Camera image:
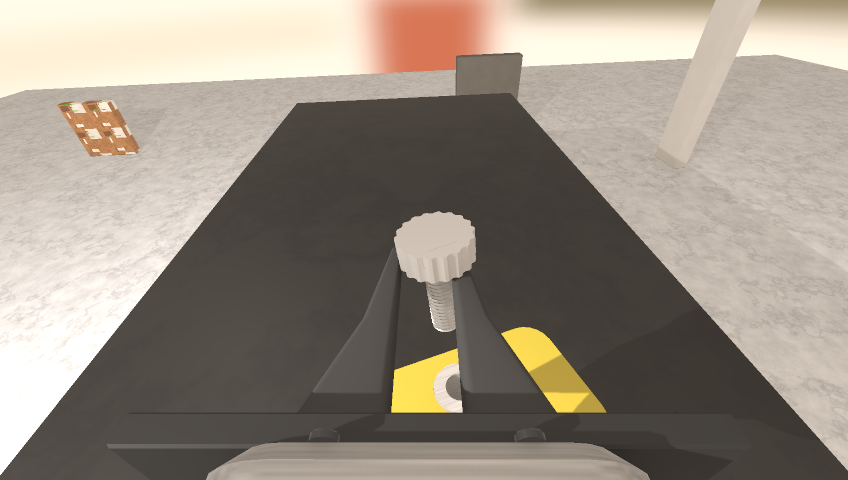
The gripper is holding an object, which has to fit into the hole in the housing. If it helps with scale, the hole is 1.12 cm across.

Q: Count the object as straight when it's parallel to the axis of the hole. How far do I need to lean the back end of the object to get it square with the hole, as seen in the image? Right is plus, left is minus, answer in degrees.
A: 5.4°
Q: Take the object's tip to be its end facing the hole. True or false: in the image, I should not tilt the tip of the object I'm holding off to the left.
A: False
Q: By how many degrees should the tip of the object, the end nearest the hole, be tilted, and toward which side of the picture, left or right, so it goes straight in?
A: 5.4° to the left
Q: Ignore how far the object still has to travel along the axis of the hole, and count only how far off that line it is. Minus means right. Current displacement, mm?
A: 5.9 mm
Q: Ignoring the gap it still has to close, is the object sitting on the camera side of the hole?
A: No
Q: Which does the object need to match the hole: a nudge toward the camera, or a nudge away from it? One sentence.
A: It needs a nudge toward the camera.
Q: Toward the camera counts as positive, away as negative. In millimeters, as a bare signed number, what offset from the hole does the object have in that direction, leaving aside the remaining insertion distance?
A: -8.6
